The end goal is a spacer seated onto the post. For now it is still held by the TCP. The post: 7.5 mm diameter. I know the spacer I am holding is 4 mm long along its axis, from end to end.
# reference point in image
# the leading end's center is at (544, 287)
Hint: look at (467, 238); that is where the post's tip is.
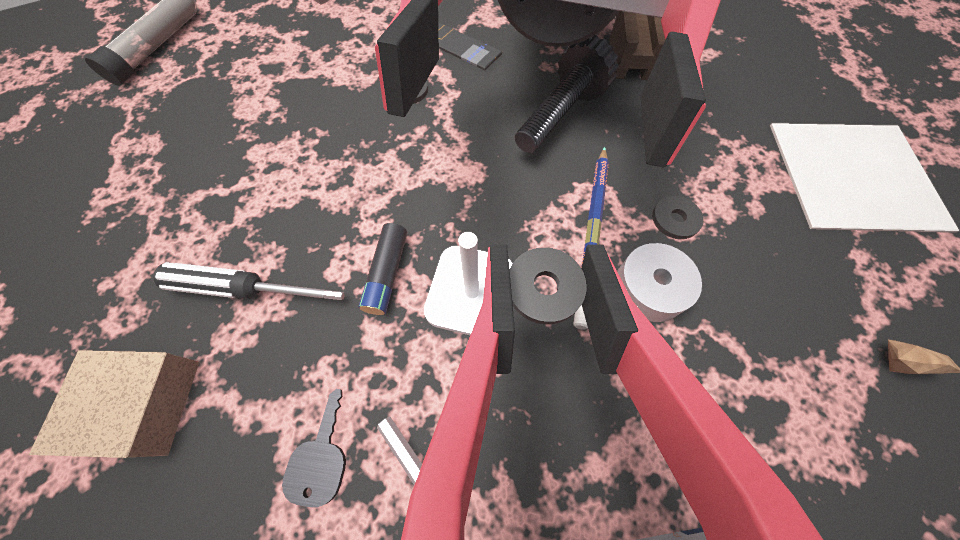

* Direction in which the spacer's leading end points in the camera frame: [0.00, 0.38, 0.92]
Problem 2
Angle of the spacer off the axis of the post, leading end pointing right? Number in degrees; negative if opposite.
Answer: -1
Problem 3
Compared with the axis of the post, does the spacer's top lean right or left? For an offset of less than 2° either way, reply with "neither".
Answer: neither
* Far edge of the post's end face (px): (468, 232)
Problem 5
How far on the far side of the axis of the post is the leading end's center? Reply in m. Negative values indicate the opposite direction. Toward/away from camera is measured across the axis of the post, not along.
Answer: -0.0173
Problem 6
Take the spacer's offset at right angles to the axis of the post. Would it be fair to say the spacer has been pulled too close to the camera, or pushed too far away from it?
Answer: pulled
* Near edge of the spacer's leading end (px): (542, 324)
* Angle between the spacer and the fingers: 64°
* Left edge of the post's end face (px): (461, 238)
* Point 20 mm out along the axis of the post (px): (465, 210)
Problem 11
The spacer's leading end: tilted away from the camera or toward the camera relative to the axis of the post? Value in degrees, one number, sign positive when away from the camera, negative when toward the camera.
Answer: 2
